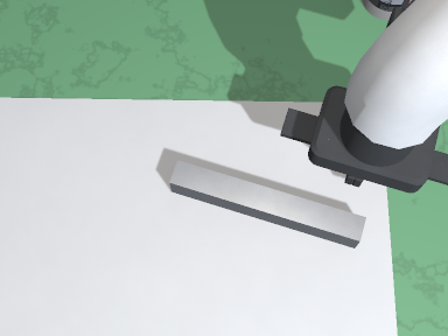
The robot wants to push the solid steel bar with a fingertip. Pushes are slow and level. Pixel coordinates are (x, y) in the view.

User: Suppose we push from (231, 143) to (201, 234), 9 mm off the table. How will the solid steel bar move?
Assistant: It slides, and turns counterclockwise by about 40° (seen from above).
